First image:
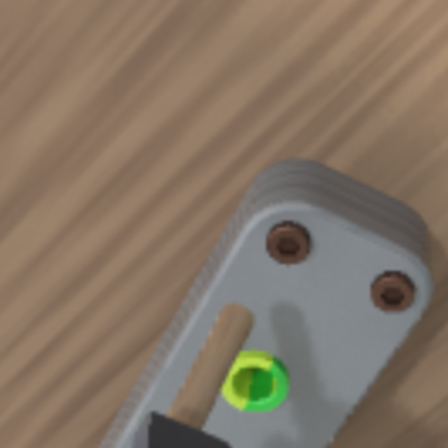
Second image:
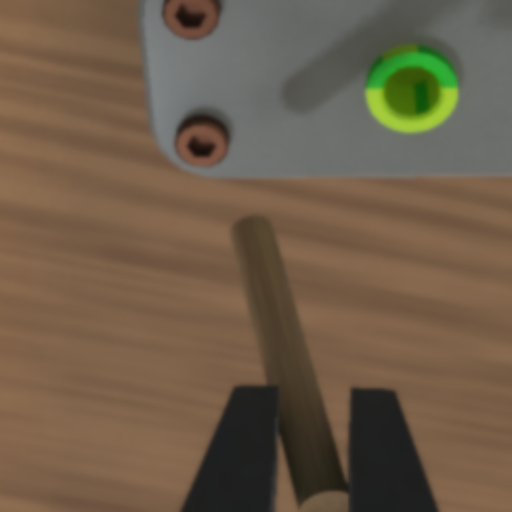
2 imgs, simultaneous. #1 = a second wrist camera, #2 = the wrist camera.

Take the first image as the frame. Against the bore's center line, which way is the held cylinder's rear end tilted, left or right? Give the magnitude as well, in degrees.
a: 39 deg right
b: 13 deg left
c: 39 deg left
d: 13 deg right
b
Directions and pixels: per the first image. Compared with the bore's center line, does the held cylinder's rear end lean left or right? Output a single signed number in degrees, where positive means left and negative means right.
13
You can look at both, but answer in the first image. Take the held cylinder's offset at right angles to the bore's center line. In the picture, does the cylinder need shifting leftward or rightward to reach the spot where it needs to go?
It needs shifting rightward.
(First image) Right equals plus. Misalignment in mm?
-3.2 mm
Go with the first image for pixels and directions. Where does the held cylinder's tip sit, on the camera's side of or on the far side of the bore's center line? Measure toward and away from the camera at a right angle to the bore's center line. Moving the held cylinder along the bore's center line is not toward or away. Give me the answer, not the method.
Camera's side
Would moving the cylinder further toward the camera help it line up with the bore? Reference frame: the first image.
No
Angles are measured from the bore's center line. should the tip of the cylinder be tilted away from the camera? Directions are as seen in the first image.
yes
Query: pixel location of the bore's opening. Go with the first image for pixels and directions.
(254, 385)
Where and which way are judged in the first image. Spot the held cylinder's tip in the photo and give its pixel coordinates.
(238, 316)
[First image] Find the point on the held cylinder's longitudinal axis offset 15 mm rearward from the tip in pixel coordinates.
(193, 403)
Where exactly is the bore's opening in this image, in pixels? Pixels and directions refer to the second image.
(412, 93)
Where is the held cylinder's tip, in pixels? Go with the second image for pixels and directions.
(251, 231)
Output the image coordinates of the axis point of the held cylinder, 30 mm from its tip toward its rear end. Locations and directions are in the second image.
(322, 495)
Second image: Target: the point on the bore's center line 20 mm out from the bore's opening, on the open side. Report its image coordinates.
(422, 210)
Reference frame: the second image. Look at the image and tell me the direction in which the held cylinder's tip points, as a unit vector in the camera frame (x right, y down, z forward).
[-0.24, -0.64, 0.73]
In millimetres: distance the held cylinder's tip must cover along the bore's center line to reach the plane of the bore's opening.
10.4 mm
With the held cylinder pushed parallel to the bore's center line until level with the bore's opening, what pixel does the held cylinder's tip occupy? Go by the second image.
(257, 171)
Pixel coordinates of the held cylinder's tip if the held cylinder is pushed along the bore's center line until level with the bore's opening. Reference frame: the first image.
(245, 269)
